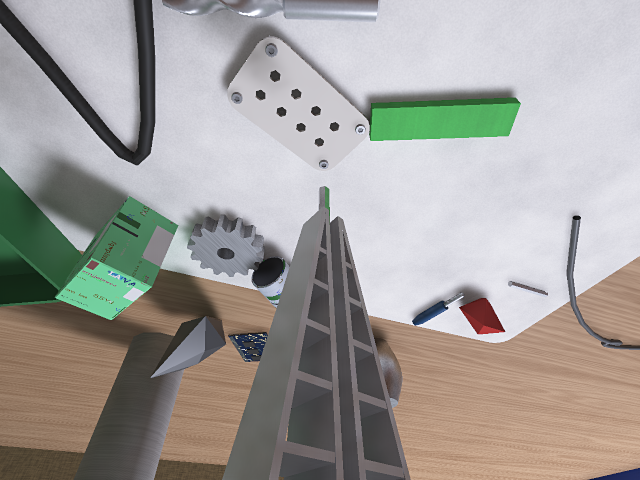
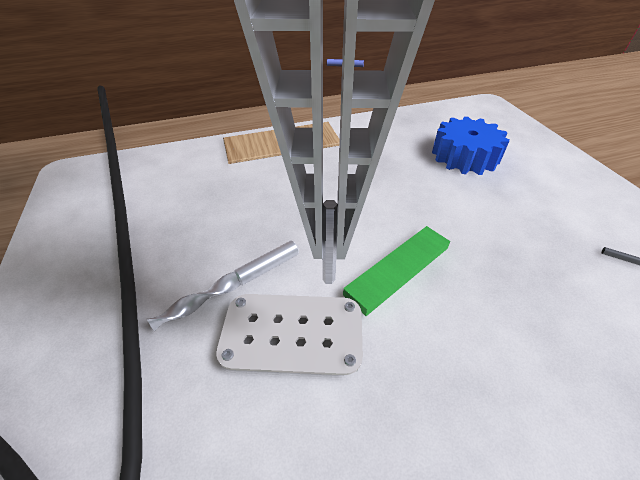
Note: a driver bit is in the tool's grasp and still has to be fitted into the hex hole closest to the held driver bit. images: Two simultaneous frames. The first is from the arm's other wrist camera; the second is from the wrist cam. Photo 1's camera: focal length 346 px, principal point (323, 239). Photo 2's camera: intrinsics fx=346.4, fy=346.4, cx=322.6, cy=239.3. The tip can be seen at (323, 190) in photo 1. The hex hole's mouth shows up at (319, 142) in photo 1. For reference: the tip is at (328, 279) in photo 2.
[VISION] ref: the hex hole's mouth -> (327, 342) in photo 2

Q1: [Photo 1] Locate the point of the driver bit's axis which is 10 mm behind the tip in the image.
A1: (323, 205)

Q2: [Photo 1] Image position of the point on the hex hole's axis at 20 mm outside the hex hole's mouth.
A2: (318, 164)

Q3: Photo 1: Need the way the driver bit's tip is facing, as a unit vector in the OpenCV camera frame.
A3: [0.00, -0.71, 0.70]

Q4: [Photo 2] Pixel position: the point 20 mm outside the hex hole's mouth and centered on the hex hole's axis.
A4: (327, 319)

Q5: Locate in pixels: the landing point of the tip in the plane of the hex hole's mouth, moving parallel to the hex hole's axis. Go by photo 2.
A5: (327, 336)

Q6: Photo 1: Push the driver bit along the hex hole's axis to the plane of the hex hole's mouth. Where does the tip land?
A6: (323, 138)

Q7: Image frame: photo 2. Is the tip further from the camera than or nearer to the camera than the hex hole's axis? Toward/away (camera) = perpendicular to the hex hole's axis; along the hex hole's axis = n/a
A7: Further

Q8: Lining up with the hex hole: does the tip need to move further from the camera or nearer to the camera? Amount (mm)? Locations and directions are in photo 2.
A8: Nearer, 3 mm
